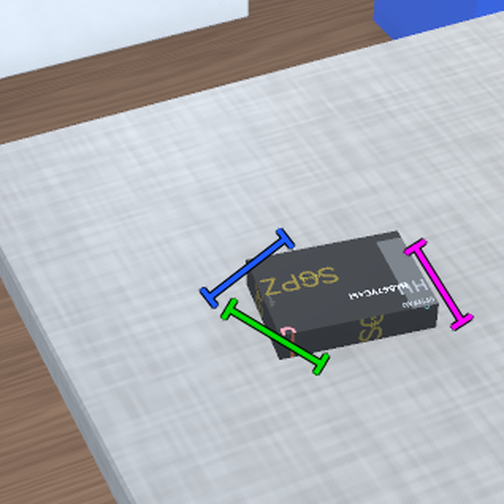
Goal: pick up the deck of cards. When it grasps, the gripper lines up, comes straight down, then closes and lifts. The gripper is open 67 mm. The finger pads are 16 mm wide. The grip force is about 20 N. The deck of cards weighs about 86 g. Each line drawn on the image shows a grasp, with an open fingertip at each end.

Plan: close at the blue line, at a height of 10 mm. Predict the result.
It slips out as the fingers close.
